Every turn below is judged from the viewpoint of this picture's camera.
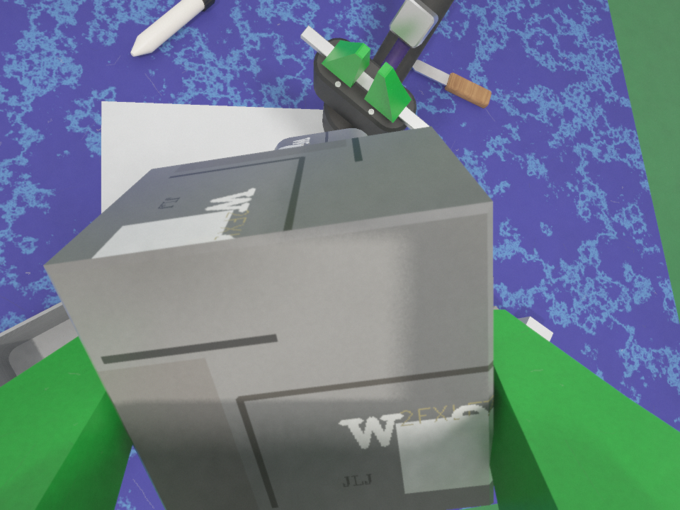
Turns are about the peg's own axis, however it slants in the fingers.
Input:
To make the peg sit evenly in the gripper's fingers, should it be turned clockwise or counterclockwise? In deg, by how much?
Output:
clockwise, 9°
